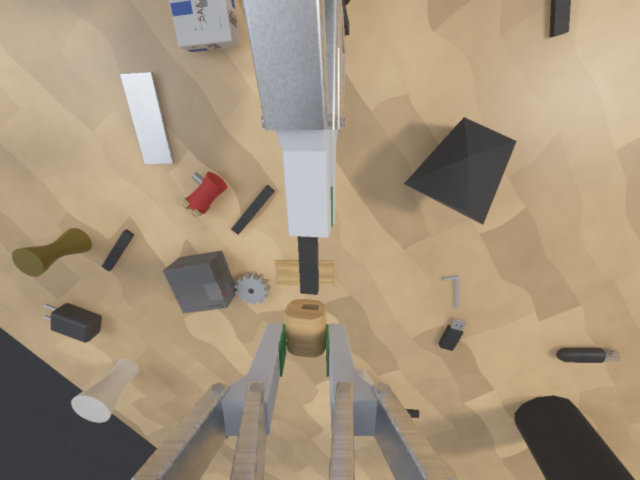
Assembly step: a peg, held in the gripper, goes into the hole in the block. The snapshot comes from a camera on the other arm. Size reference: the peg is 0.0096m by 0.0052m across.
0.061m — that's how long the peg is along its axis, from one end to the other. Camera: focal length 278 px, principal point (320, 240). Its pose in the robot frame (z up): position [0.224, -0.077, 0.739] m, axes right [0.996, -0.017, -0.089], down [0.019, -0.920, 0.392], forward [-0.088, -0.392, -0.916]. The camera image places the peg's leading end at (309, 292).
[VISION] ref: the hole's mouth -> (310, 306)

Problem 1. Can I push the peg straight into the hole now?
Yes. It's lined up and straight, so push it straight in.
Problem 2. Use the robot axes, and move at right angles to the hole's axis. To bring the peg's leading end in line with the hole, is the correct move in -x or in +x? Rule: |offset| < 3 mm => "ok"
ok
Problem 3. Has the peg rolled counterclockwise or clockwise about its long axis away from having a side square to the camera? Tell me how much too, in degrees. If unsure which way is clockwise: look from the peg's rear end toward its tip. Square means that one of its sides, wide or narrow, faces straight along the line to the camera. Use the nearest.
clockwise, 13.1 degrees
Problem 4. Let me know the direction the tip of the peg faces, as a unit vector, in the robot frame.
[0.00, -1.00, 0.02]
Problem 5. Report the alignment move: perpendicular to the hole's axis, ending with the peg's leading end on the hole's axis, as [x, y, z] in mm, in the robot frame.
[0.0, 0.0, 0.0]
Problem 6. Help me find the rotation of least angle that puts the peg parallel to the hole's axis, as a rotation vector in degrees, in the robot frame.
[0, 0, 0]
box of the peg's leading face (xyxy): [300, 288, 319, 295]
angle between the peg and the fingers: 0.0 degrees
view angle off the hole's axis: 54.7 degrees
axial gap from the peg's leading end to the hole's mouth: 9.5 mm
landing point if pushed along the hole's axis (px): (310, 306)
